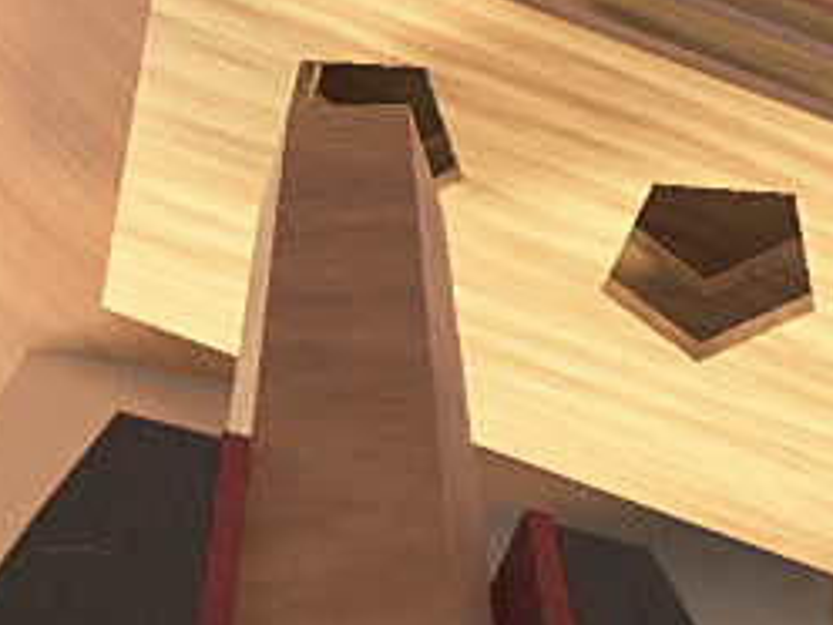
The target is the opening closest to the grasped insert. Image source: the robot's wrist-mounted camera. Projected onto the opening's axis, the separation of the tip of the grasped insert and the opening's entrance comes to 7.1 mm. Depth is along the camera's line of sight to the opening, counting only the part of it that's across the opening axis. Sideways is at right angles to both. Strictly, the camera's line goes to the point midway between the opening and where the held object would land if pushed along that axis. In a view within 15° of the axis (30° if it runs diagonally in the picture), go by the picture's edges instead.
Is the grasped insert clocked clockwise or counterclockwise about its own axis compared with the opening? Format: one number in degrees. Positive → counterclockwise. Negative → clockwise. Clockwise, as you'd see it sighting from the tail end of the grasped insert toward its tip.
-1
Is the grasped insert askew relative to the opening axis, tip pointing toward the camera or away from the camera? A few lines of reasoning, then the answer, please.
Tip at x=349, y=182
50 mm back along its center line: x=348, y=398
If it were straight, that would be at x=224, y=460
The difference has a component of 94.5 px toward the camera
At about 8.39 px/mm, that's 94.5 / 8.39 = 11.3 mm
Its tail end leans asin(11.3 / 50) = 13° that way, so its tip points away from the camera
=> Away
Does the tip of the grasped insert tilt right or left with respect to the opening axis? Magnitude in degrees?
Left, 9 degrees
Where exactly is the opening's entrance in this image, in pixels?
x=366, y=142
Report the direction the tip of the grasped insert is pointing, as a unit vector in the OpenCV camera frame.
[0.00, -0.60, 0.80]
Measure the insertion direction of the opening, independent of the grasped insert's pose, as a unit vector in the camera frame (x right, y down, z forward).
[0.22, -0.70, 0.68]
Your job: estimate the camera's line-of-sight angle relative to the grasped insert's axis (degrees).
21 degrees
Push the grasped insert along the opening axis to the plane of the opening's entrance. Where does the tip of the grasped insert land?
x=363, y=151
